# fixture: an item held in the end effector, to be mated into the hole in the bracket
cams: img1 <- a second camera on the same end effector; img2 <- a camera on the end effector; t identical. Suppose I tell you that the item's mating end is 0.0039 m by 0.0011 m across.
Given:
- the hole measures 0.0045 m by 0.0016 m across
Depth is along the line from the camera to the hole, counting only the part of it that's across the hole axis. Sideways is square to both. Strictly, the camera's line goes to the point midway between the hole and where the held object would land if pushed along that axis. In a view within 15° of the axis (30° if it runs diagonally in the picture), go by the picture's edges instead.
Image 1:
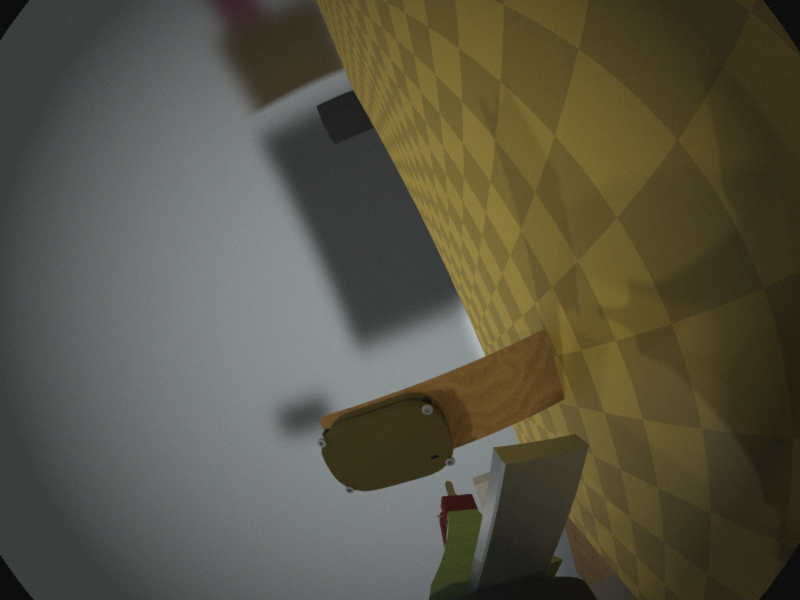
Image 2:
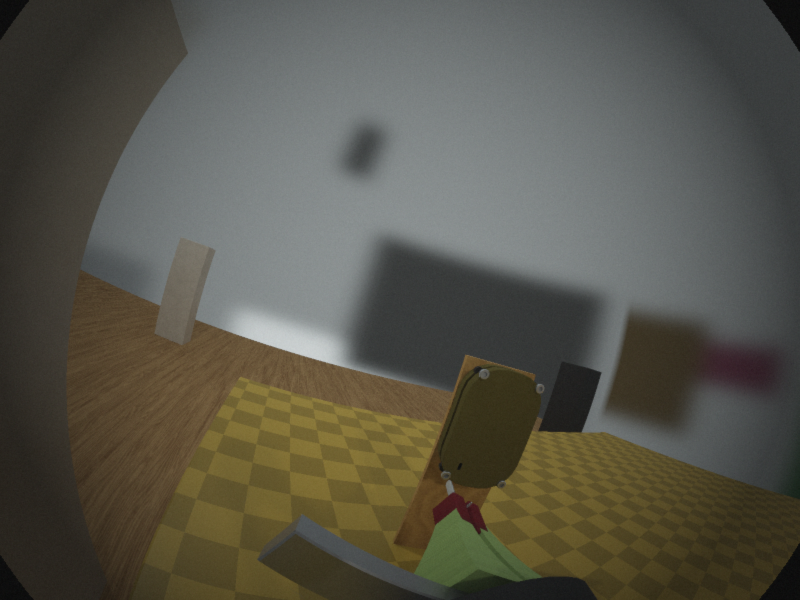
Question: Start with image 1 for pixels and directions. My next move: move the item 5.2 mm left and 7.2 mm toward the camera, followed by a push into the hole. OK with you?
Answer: Not yet. Tilt the item's tail end 4° left and 2° away from the camera, pivoting on its tip. Roll it 23° counterclockwise, as seen from its tail end. Then make that move, and push it straight in.
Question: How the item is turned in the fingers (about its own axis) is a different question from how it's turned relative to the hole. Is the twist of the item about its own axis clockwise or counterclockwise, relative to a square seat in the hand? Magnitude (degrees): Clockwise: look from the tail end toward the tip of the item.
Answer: Hard to tell from this view: probably between 18° clockwise and 20° counterclockwise. I'd look again from closer, or from another side.
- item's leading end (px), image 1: (447, 481)
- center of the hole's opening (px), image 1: (434, 457)
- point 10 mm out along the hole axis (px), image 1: (435, 467)
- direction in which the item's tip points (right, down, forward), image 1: [0.00, 0.00, 1.00]
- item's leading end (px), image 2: (448, 481)
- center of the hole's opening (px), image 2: (459, 466)
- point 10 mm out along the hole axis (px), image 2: (463, 475)
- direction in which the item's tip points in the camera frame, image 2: [0.00, 0.00, 1.00]
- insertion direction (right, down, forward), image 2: [0.00, 0.08, 1.00]
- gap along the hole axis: 14.1 mm
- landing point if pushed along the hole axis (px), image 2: (443, 468)
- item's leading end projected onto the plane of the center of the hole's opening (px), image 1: (445, 466)
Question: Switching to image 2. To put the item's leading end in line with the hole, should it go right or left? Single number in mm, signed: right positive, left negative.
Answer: 8.5
